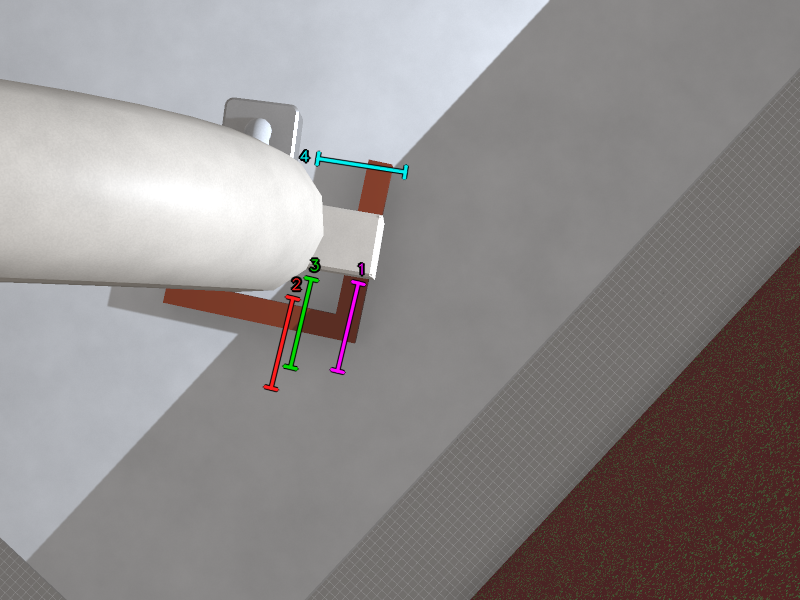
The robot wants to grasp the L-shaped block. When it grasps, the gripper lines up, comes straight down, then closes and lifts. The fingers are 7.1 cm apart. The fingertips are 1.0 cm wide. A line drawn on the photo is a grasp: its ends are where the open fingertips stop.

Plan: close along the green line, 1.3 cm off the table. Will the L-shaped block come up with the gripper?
Yes.
